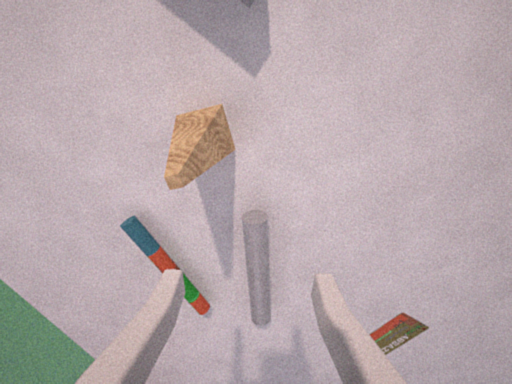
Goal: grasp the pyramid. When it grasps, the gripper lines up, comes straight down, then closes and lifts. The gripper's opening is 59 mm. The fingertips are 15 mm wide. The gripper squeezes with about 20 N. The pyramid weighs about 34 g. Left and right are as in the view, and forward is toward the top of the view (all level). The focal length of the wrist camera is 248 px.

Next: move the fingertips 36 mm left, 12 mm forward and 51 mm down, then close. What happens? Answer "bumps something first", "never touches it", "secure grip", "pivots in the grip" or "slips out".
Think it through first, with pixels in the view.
Open fingertips: (143, 202) and (239, 205)
Their height above the table: 72 mm
Way in: clear.
Between the pads: nothing. They close 9 mm to the side of it.
Answer: never touches it

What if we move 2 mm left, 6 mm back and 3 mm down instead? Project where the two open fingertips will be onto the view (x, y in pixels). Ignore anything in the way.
(183, 286) and (306, 289)

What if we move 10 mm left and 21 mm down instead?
(175, 250) and (286, 253)
